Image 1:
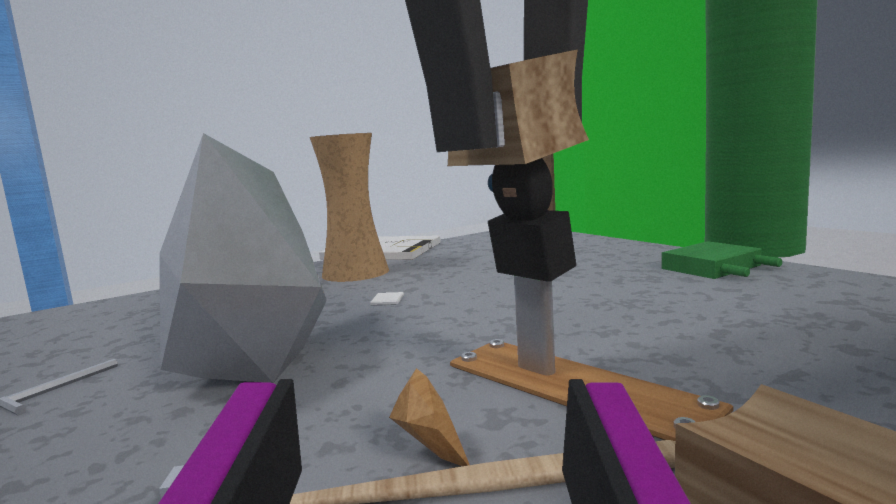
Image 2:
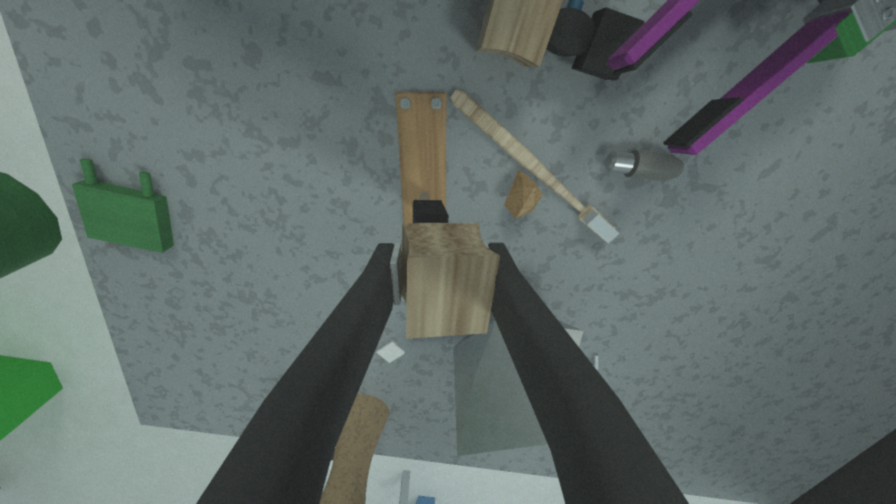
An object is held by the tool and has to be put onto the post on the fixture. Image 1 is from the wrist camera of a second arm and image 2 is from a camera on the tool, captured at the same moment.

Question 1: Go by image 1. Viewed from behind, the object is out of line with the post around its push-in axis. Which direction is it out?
Clockwise
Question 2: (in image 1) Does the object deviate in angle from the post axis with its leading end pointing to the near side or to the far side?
Far side
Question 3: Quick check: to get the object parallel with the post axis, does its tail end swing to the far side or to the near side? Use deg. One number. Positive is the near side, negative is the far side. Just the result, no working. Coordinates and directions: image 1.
-7
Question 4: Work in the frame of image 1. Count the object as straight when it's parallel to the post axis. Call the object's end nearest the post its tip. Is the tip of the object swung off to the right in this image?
Yes.
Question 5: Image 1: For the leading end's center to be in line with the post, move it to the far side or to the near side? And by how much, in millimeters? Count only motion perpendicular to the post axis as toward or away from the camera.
4 mm to the far side
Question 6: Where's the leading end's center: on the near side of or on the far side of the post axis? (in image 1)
Near side
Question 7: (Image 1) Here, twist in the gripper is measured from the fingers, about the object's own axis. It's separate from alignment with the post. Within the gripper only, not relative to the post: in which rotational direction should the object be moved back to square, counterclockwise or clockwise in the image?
Counterclockwise
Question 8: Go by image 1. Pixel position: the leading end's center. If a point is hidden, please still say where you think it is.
(535, 269)
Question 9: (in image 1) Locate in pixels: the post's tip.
(532, 276)
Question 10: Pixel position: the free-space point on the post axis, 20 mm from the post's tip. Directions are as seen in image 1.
(530, 222)
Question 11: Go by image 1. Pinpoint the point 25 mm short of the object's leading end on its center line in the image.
(524, 201)
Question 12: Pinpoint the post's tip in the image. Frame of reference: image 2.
(422, 225)
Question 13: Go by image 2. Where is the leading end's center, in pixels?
(426, 221)
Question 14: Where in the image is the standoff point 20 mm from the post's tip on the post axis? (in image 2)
(420, 241)
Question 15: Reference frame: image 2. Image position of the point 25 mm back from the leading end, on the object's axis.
(433, 243)
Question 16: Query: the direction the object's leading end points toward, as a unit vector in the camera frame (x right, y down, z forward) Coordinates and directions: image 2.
[-0.17, -0.50, 0.85]
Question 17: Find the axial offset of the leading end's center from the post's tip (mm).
4
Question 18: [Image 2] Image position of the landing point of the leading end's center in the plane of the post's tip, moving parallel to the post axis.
(426, 219)
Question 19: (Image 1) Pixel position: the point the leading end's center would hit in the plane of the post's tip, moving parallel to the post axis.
(536, 279)
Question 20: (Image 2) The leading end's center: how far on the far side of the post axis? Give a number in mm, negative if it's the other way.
-4
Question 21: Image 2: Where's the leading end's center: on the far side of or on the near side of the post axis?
Near side
